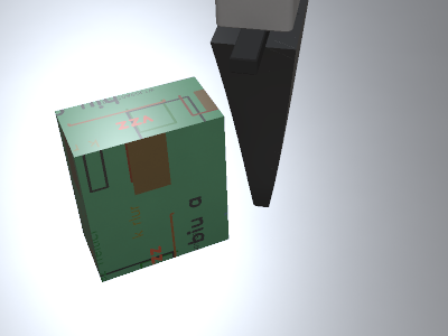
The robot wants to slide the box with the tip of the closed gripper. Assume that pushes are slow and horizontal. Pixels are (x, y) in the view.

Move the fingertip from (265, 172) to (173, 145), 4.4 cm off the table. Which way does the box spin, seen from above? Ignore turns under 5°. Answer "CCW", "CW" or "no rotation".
CCW
